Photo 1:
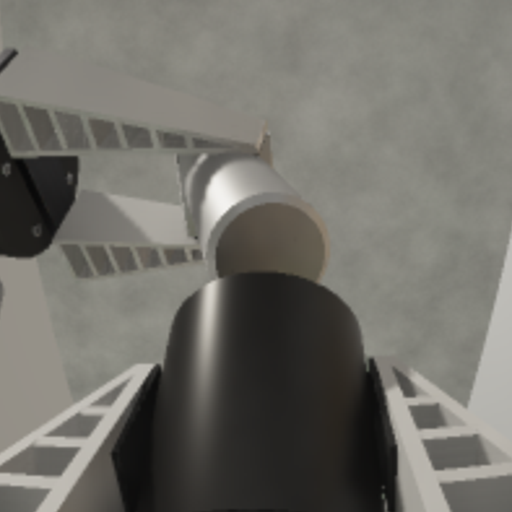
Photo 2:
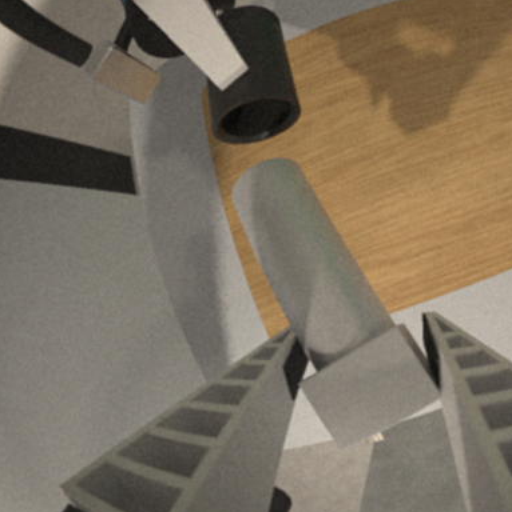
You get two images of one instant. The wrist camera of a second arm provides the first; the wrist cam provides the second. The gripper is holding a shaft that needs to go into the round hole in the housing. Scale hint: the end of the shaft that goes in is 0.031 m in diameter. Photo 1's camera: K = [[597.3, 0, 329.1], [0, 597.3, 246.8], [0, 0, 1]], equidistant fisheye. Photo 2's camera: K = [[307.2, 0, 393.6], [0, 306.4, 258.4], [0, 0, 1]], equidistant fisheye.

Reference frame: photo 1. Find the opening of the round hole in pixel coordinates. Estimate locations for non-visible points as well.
[265, 347]
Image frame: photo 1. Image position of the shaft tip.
[271, 257]
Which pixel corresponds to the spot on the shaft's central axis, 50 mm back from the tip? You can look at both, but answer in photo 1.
[239, 204]
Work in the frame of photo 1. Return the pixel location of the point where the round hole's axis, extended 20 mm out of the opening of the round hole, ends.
[268, 286]
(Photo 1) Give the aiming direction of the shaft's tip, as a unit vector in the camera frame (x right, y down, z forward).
[0.29, 0.32, -0.90]
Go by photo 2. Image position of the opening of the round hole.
[257, 122]
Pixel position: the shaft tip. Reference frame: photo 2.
[265, 182]
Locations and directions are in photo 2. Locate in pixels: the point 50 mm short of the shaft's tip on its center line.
[320, 287]
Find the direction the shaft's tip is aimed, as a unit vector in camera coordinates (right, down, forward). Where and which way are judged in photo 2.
[-0.53, -0.82, 0.21]
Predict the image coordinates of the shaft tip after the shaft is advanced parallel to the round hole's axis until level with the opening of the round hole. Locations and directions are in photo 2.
[252, 124]
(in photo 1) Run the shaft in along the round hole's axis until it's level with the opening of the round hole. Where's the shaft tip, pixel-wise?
[268, 339]
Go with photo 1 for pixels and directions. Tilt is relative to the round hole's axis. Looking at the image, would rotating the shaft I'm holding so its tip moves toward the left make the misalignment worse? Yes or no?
No
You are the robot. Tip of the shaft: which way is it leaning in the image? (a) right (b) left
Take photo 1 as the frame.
a
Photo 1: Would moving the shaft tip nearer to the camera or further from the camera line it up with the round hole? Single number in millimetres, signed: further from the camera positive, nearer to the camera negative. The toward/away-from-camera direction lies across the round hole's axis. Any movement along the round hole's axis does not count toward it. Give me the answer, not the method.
2
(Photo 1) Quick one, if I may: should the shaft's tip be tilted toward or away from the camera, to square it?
Away
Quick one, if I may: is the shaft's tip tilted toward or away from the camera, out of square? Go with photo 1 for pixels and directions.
Toward
